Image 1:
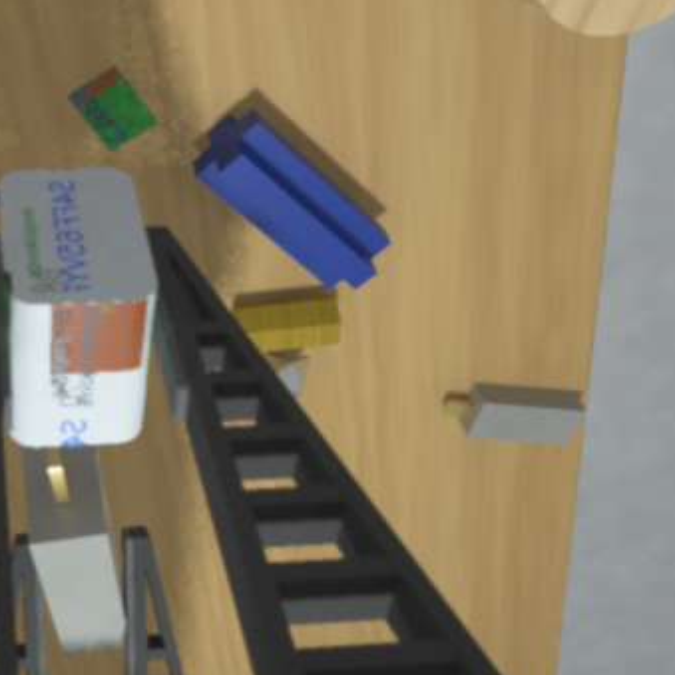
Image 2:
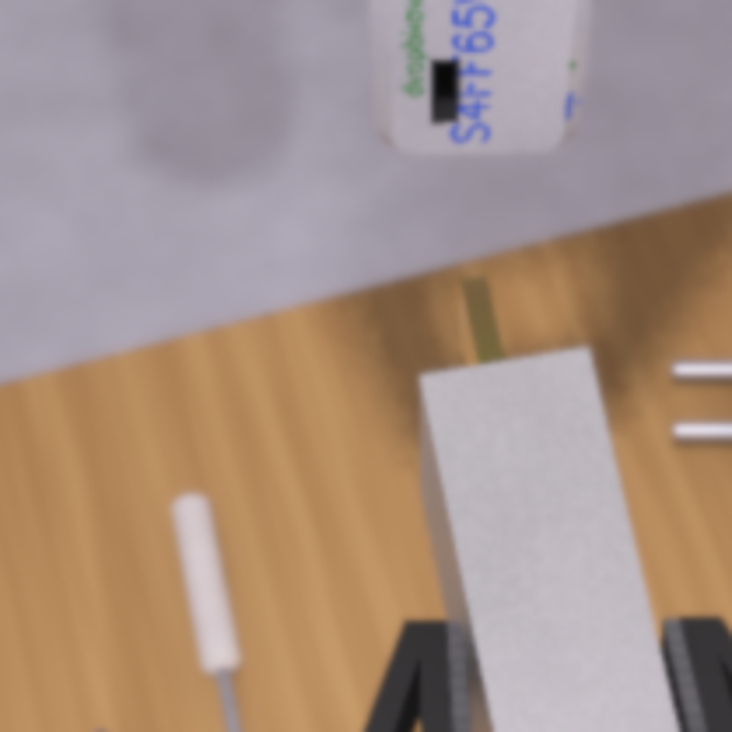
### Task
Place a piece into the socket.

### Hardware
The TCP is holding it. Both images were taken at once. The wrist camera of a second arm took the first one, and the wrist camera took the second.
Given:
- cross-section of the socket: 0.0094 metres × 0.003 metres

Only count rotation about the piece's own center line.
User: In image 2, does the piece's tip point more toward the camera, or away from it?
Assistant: away
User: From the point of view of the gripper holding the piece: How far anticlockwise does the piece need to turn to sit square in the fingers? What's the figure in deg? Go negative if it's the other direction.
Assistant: 0
